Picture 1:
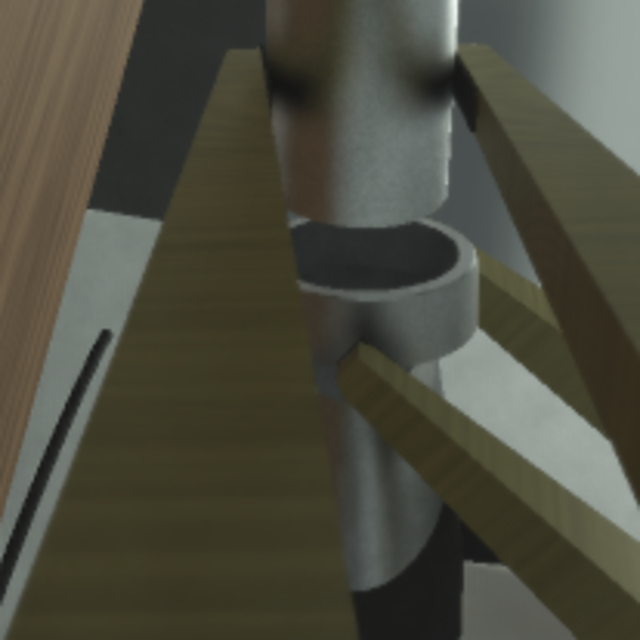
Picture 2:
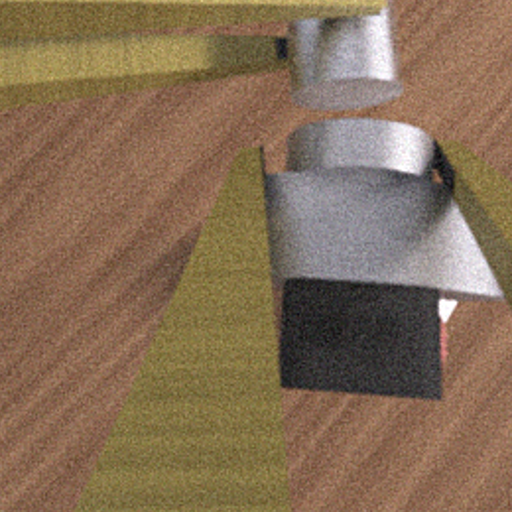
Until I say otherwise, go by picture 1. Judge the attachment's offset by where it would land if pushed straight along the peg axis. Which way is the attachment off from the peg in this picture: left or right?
right
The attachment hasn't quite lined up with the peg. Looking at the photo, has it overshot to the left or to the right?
It has overshot to the right.
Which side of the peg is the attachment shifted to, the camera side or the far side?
The far side, 1.5 mm.
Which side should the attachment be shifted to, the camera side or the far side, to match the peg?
The camera side, 1.5 mm.
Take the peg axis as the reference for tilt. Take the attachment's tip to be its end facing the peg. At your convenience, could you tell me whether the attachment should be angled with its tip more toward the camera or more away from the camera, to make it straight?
Toward
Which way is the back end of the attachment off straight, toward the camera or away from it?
Toward the camera, by 7°.
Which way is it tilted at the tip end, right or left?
left
